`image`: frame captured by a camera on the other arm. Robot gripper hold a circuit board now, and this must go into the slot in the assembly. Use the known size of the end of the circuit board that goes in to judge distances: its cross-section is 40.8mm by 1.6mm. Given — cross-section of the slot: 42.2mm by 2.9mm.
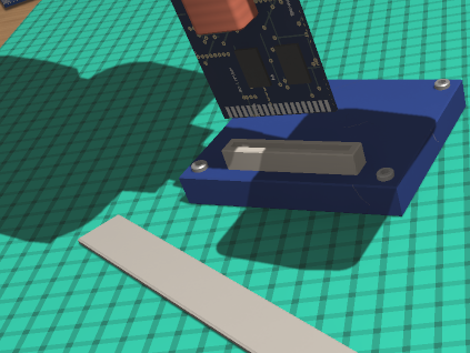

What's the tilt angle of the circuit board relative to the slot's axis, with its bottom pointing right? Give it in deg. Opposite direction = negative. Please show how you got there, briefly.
Bottom at [279, 114]
20 mm back along its center line: [254, 51]
If it were straight, that would be at [259, 50]
The difference has a component of 6.0 px left
At about 3.47 px/mm, that's 6.0 / 3.47 = 1.7 mm
Its back end leans asin(1.7 / 20) = 5° that way, so its bottom points right
So: 5

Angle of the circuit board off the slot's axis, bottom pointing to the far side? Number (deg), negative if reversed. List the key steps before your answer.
Bottom at [279, 114]
20 mm back along its center line: [254, 51]
If it were straight, that would be at [259, 50]
The difference has a component of 1.1 px to the far side
At about 1.37 px/mm, that's 1.1 / 1.37 = 0.8 mm
Its back end leans asin(0.8 / 20) = 2° that way, so its bottom points to the near side
So: -2

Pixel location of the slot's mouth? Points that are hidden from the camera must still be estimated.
[289, 146]

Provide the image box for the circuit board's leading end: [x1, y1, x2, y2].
[225, 109, 337, 119]

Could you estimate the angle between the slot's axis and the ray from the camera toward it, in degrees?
63

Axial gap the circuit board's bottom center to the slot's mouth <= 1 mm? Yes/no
No

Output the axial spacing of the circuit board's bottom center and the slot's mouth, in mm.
10.9

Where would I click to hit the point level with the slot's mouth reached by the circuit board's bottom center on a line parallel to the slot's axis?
[289, 146]

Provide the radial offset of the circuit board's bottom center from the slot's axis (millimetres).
0.1
